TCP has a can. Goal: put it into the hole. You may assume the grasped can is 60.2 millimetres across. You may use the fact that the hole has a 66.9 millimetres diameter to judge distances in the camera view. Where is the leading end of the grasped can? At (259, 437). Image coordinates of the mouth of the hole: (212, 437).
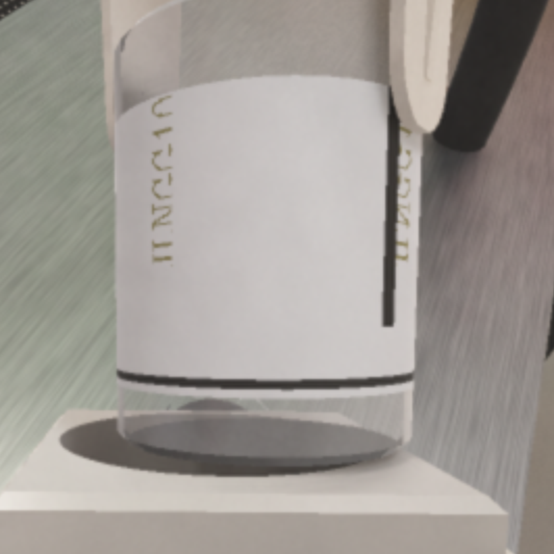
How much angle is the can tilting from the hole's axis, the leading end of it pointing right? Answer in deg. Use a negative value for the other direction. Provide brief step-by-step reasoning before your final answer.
Leading end at (259, 437)
50 mm back along its center line: (261, 197)
If it were straight, that would be at (266, 196)
The difference has a component of 4.6 px left
At about 4.95 px/mm, that's 4.6 / 4.95 = 0.9 mm
Its tail end leans asin(0.9 / 50) = 1° that way, so its leading end points right
So: 1
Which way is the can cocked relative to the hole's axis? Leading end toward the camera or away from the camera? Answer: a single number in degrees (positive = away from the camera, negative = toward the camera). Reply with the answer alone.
-1
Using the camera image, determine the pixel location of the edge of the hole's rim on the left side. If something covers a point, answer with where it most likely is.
(64, 432)
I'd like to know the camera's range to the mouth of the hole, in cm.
14.4 cm
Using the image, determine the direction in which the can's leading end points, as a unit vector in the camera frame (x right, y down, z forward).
[0.00, 1.00, 0.10]
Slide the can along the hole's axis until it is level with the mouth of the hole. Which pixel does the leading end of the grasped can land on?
(258, 441)
